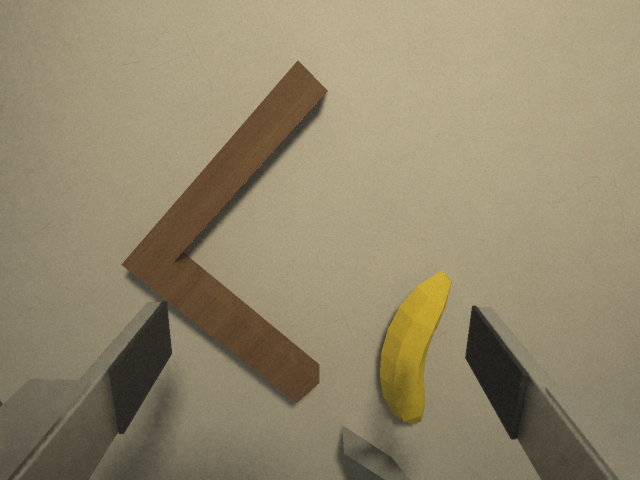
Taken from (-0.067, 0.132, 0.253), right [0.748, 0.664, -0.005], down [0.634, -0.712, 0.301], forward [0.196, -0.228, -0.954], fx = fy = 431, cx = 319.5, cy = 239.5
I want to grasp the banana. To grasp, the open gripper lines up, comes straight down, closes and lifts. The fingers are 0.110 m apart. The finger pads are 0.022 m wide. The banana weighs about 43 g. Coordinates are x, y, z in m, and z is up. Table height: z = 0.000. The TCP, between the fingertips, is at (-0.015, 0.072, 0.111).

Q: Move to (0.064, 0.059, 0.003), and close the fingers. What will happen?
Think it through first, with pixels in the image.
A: Open fingertips: (314, 330) and (483, 333)
Their height above the table: 0.003 m
Way in: clear.
The fingers overlap it by 0.021 m from their tips.
Width at the pads: 0.030 m
Once gripped, the pads press on it head-on.
Weight: about 43 g
Center of mass: (410, 355), 0.013 m horizontally from the middle of where it's gripped
The pads can hold that.
Answer: It's held firmly, and lifts cleanly.
